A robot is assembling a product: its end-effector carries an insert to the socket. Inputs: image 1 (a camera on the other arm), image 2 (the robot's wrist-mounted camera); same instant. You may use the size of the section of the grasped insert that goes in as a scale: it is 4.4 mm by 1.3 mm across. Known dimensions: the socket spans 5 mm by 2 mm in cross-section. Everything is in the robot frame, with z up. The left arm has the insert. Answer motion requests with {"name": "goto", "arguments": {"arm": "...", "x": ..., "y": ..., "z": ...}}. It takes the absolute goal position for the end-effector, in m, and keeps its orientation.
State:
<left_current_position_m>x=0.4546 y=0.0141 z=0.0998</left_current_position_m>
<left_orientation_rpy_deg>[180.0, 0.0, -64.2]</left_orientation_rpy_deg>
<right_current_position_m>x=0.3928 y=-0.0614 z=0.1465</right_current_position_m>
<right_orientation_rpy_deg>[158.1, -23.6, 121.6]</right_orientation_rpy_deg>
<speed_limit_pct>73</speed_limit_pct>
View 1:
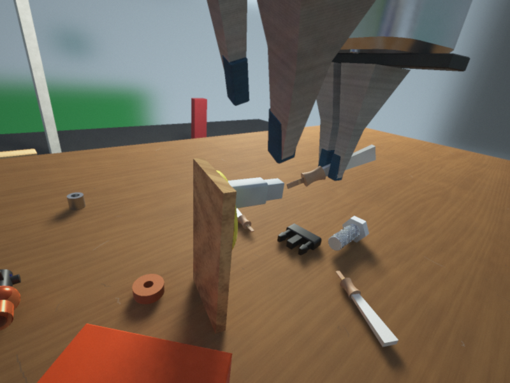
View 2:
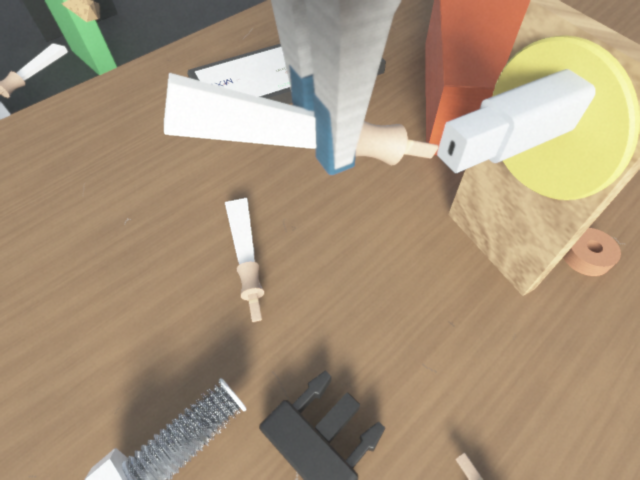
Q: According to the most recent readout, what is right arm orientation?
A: [158.1, -23.6, 121.6]
